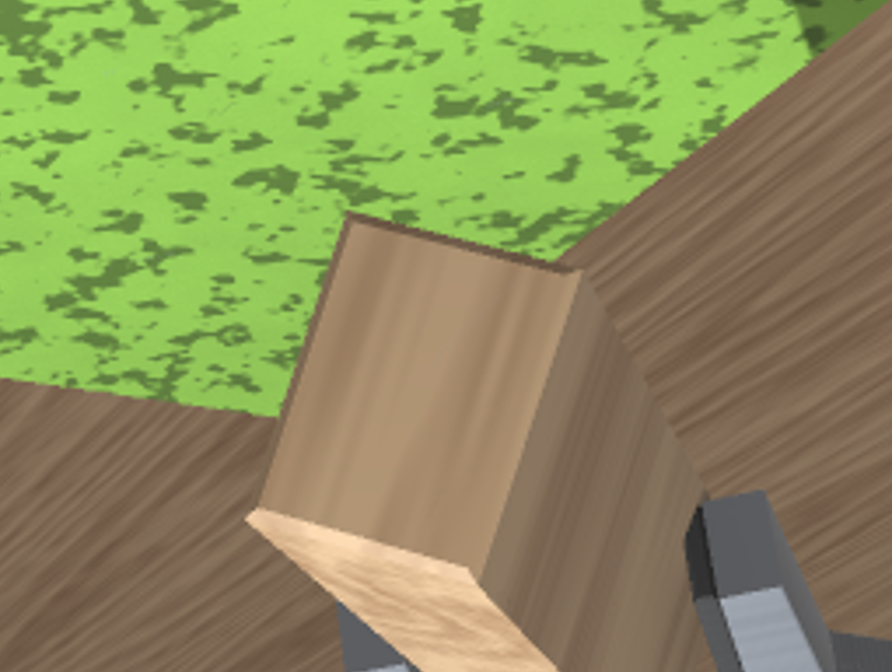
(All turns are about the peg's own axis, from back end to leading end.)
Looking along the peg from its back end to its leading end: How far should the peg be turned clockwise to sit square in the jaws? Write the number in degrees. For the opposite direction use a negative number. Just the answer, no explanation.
28

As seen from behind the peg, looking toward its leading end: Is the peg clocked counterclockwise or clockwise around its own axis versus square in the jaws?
counterclockwise

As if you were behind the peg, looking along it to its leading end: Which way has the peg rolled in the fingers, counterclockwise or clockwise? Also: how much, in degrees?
counterclockwise, 28 degrees
